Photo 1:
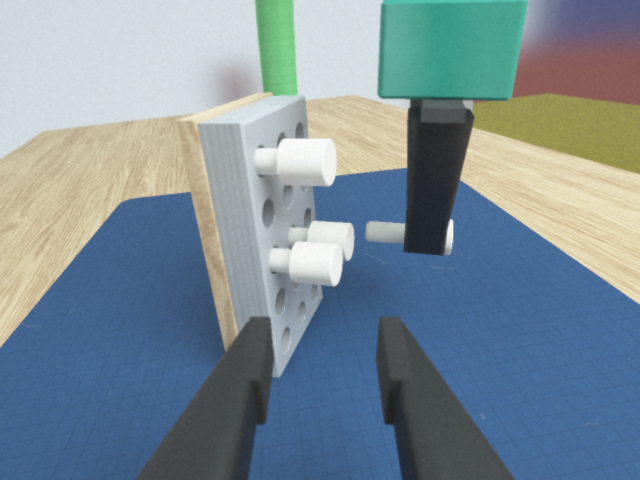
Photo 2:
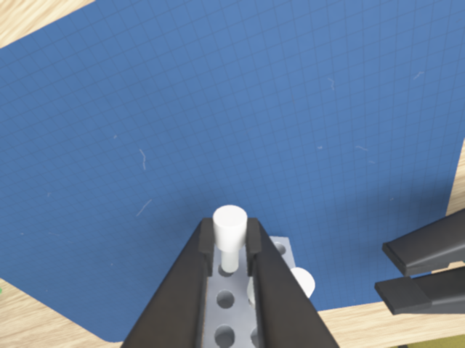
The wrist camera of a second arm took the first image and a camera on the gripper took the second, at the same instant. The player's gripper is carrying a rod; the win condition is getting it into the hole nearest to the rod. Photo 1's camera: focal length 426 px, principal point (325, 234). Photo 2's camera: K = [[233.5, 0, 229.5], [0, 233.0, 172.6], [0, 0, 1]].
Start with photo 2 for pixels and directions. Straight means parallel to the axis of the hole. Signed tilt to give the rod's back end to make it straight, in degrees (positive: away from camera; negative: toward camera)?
-2.5°
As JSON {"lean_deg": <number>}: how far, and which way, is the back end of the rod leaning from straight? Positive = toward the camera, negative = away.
{"lean_deg": -2.5}
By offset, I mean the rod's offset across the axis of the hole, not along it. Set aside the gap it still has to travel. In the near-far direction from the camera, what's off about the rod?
It's too far from the camera.
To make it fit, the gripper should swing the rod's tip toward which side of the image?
Left
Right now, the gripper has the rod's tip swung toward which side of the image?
Right
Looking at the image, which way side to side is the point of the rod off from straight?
Right
